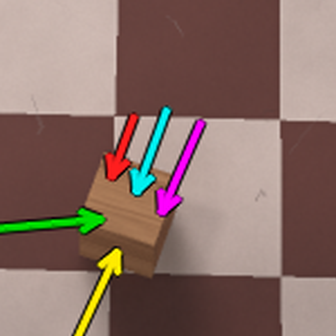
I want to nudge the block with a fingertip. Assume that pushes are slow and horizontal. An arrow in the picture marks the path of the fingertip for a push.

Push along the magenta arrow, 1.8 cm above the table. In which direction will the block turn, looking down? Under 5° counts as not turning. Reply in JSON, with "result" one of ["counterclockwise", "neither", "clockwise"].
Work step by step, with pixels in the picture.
The push goes from (200, 123) to (162, 211).
In the picture, it goes mostly down.
The center of mass is at (128, 216). Projected to the push's height, it's at (128, 211).
The push's line passes right of the center of mass.
Pushing down, right of the center of mass, turns it clockwise.
Answer: {"result": "clockwise"}
